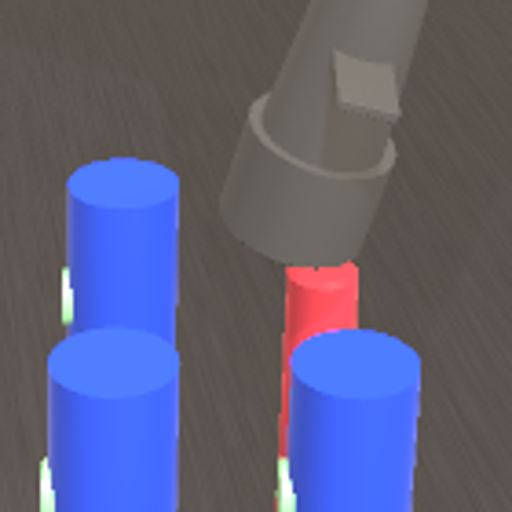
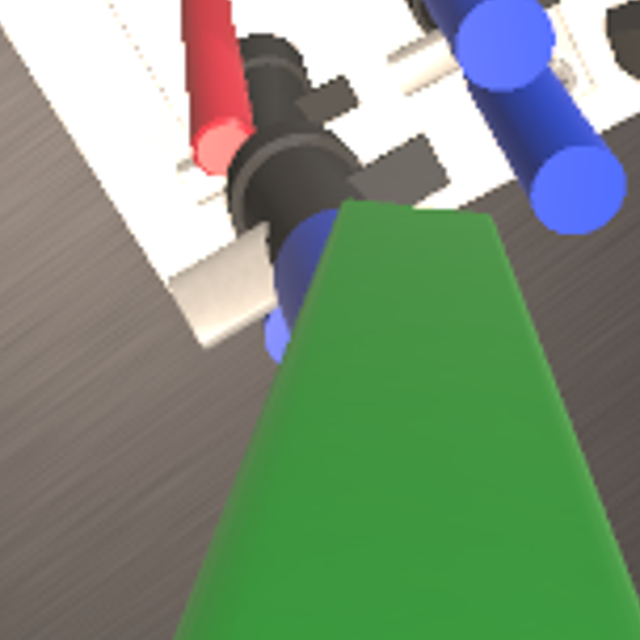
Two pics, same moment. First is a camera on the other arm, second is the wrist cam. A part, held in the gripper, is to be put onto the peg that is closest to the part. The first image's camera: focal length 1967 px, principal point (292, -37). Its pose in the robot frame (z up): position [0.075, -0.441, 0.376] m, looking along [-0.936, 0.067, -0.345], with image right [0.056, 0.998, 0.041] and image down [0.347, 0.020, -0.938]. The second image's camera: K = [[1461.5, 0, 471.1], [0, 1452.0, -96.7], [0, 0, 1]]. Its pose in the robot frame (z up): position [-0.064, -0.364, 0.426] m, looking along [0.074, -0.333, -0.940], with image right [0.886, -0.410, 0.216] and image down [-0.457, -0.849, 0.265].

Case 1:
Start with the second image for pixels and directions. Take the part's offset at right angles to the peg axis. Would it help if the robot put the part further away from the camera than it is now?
No
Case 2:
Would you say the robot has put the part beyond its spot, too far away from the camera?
Yes
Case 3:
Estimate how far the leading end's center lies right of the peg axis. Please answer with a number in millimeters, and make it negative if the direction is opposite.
6.0
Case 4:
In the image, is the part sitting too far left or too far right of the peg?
Right
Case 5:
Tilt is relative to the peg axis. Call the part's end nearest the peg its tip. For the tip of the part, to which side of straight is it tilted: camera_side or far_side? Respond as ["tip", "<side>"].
["tip", "far_side"]
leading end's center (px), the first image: (290, 224)
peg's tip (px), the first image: (323, 266)
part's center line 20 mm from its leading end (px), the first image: (358, 36)
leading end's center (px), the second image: (292, 186)
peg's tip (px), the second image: (224, 150)
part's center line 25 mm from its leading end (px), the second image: (323, 241)
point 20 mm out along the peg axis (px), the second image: (237, 245)
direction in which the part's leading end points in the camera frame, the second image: [-0.22, 0.01, 0.98]
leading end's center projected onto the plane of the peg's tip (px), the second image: (285, 155)
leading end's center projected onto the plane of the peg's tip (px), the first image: (286, 294)
